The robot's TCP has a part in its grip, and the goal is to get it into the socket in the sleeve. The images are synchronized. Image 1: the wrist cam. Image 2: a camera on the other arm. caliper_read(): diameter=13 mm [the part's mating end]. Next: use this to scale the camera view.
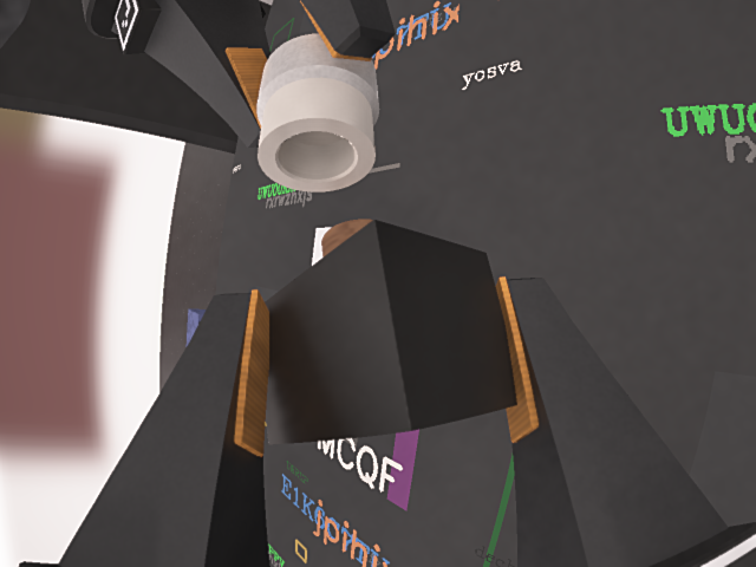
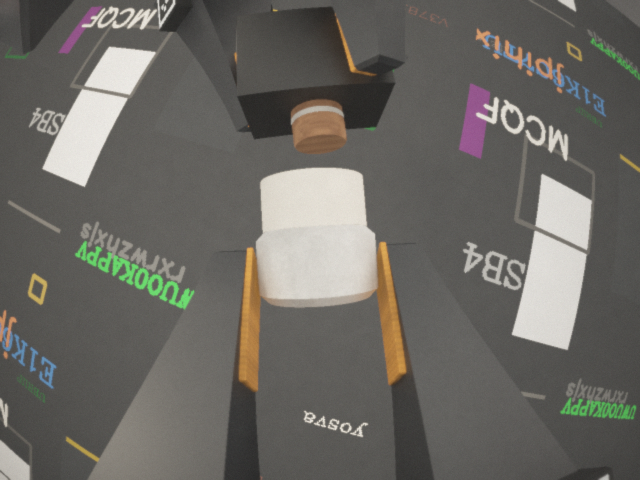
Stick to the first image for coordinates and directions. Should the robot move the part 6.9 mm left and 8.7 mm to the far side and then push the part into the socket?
No. That move goes the wrong way. Tilt the part's back end 5.1° left, pivoting on its tip. Shift the part 6.9 mm left and 8.7 mm to the near side. Then guide it straight in.
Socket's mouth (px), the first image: (316, 159)
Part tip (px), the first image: (356, 236)
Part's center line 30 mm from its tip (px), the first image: (382, 403)
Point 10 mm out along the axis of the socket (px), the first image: (315, 206)
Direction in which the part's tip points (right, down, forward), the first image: [-0.16, -0.92, 0.36]
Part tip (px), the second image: (320, 144)
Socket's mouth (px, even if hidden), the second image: (311, 180)
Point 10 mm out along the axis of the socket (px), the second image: (308, 135)
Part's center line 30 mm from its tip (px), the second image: (308, 49)
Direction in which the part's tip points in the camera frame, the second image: [0.12, 0.98, -0.12]
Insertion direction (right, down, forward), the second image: [0.07, 1.00, -0.05]
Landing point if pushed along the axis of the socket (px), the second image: (323, 189)
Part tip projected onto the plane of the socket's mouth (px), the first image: (354, 186)
